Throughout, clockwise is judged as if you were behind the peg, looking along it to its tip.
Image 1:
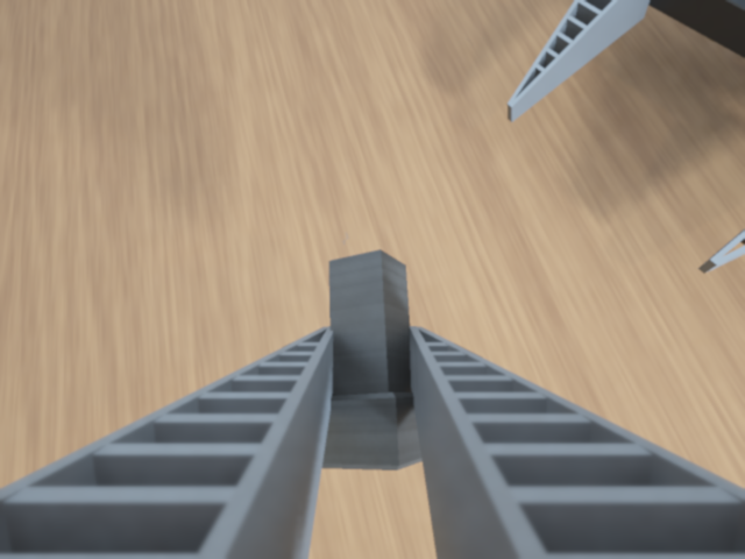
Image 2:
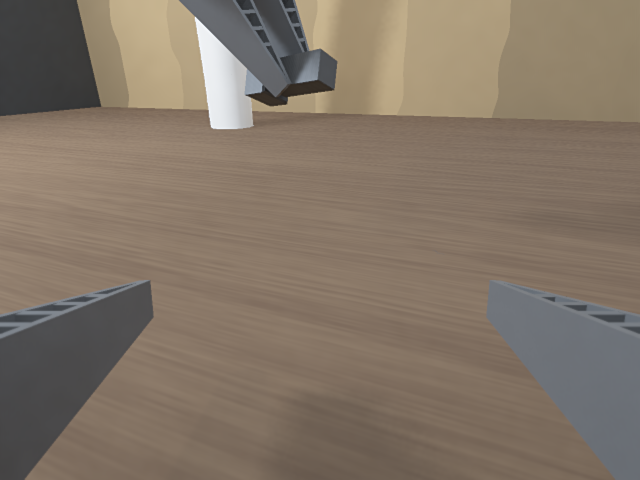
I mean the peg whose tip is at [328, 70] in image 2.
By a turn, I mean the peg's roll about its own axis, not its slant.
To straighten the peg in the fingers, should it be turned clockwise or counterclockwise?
Clockwise

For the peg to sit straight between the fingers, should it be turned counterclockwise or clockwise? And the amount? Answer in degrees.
Clockwise, 28°
